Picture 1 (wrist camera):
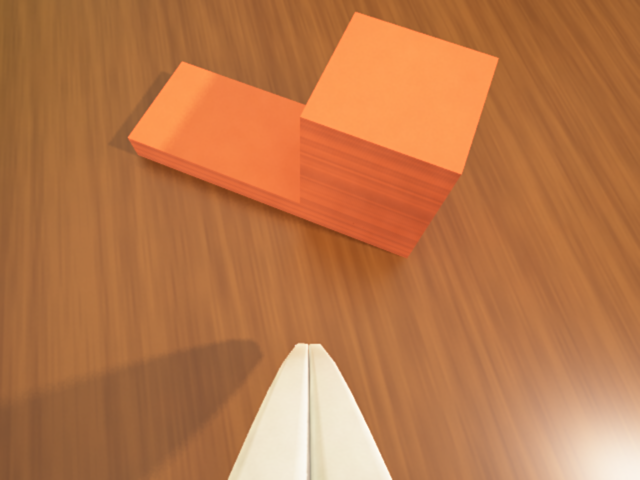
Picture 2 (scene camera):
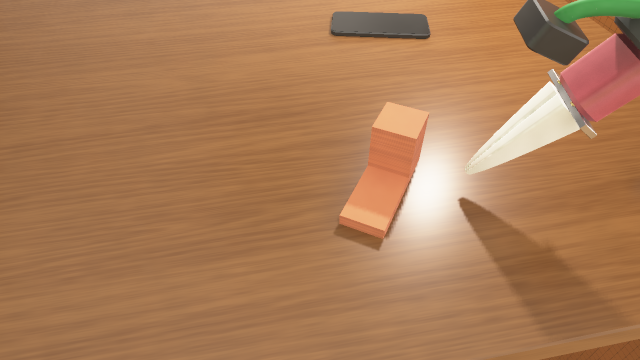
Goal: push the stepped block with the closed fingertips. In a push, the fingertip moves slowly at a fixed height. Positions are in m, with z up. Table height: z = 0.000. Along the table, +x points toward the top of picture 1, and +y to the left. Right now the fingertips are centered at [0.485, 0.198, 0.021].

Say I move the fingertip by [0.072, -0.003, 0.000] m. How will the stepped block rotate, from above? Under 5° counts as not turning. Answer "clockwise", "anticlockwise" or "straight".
clockwise

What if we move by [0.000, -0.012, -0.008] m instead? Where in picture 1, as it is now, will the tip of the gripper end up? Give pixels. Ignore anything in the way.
[343, 354]
